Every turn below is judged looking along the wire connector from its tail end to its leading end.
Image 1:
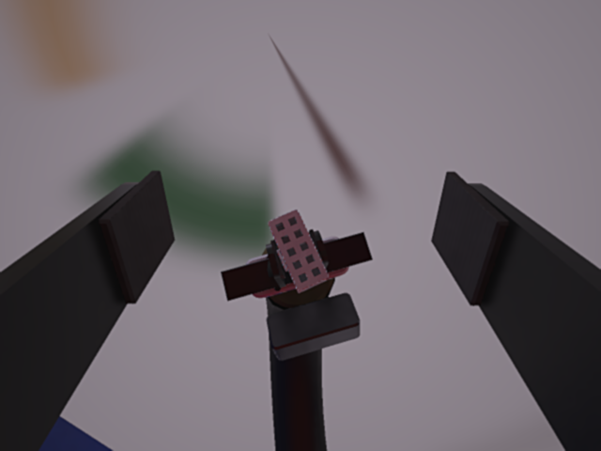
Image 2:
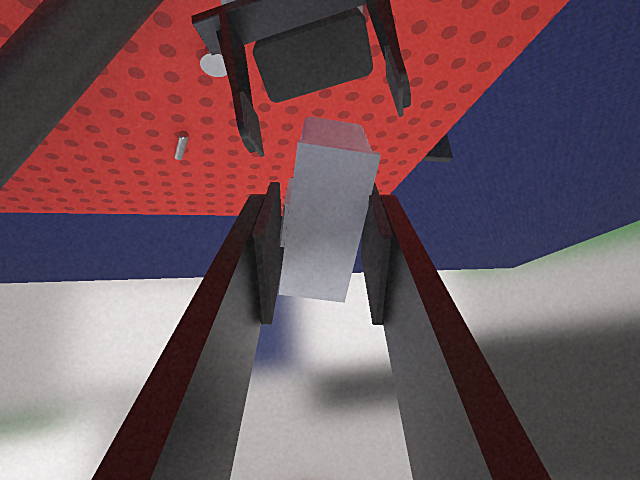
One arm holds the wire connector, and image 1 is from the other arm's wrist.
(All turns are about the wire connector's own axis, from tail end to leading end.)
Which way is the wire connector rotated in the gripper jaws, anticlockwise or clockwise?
clockwise

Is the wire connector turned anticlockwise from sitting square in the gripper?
no
